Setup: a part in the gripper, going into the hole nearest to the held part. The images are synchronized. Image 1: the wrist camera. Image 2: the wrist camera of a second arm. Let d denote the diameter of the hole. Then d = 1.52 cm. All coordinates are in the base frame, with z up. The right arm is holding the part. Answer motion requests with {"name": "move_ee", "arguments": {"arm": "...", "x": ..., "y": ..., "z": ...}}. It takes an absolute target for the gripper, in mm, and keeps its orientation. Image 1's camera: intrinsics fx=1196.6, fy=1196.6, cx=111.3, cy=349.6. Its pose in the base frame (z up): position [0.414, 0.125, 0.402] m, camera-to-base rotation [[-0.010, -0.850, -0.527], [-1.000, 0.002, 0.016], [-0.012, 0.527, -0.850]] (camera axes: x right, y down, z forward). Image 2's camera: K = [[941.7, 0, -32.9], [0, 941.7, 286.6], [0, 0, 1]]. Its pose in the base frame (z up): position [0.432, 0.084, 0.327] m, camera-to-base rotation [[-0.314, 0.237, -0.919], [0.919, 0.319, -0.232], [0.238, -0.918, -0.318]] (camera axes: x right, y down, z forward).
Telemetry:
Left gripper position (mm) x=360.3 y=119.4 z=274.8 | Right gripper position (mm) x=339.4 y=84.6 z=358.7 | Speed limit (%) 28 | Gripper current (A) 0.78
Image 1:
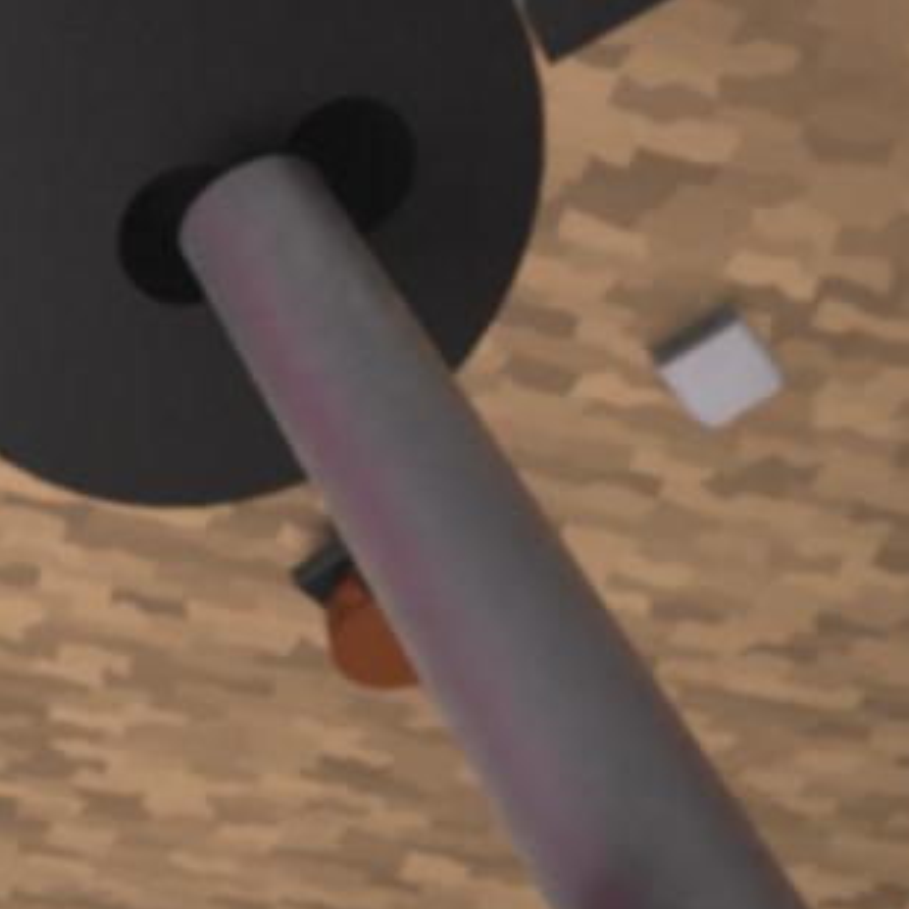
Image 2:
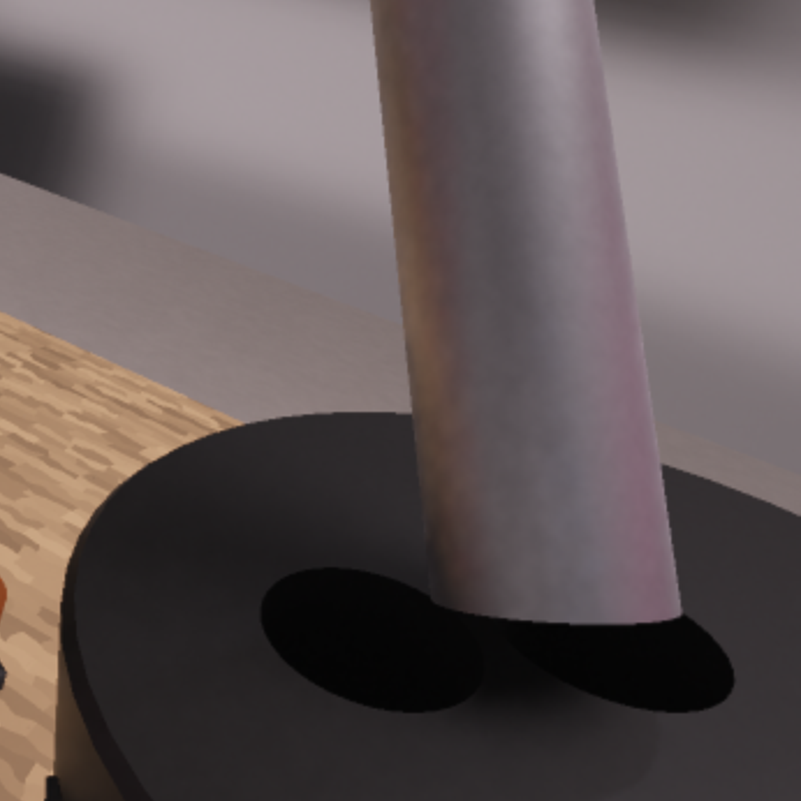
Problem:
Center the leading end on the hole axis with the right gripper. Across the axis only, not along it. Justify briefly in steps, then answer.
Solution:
Now at x=339.4 y=84.6 z=358.7
Move by x=-3.3 y=4.8 z=1.4
x: 339.4 - 3.3 = 336.1
y: 84.6 + 4.8 = 89.4
z: 358.7 + 1.4 = 360.1
Answer: {"name": "move_ee", "arguments": {"arm": "right", "x": 336.1, "y": 89.4, "z": 360.1}}

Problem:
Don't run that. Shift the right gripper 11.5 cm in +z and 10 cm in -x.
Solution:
{"name": "move_ee", "arguments": {"arm": "right", "x": 239.4, "y": 84.6, "z": 473.7}}
